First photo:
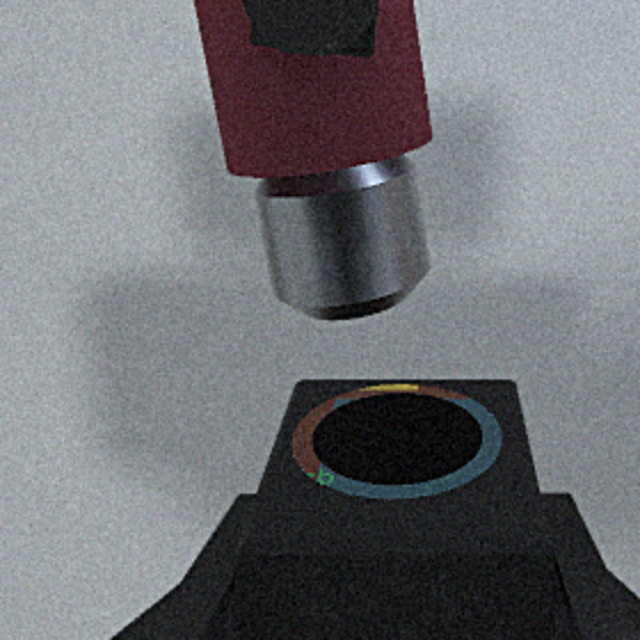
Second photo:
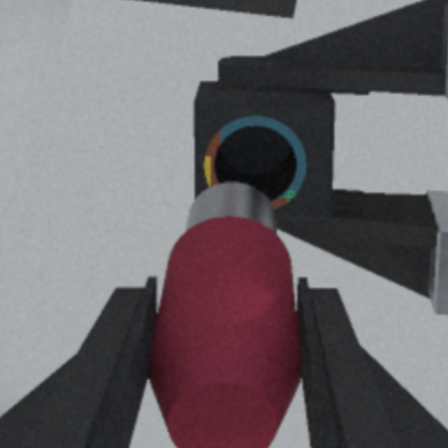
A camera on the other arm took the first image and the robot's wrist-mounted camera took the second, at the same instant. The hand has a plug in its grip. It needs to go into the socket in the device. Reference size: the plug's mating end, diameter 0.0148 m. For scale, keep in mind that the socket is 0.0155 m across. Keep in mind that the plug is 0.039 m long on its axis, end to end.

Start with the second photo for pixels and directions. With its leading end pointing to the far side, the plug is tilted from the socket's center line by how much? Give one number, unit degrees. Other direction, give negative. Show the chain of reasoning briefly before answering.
If it were straight, the plug would be seen about 26° from end-on
It's seen about 34° from end-on
Its rear end leans 34 - 26 = 8° to the far side, so its leading end points to the near side
Answer: -8

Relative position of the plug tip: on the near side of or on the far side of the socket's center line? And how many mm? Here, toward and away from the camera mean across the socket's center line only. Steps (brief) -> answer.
The second photo: leading end at (232, 213), socket at (255, 165)
The first photo: leading end at (356, 297), socket at (397, 434)
Let g be the gap along the axis, d the offset away from the second photo's camera, and s the offset to the right in the second photo
s ≈ -3.9 mm
In the second photo it looks 7.9 mm out along the axis: 0.38 g + 0.93 d + 0.04 s = 7.9
In the first photo it looks 12.2 mm out along the axis: 0.86 g + 0.03 d - 0.51 s = 12.2
Solving: g = 11.7 mm, d = 3.9 mm
Answer: far side, 3.9 mm

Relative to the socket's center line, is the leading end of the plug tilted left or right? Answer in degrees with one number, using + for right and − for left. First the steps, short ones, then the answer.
Leading end at (232, 213)
30 mm back along its center line: (225, 358)
If it were straight, that would be at (225, 329)
The difference has a component of 1.1 px right
At about 8.24 px/mm, that's 1.1 / 8.24 = 0.1 mm
Its rear end leans asin(0.1 / 30) = 0° that way
Answer: 0
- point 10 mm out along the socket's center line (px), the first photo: (396, 331)
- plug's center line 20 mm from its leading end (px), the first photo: (320, 84)
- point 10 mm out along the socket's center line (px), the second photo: (255, 187)
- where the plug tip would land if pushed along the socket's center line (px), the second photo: (234, 184)
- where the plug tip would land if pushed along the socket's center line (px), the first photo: (358, 412)

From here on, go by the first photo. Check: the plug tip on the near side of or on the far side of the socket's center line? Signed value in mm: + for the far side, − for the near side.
4.2

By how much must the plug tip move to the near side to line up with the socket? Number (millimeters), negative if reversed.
4.2
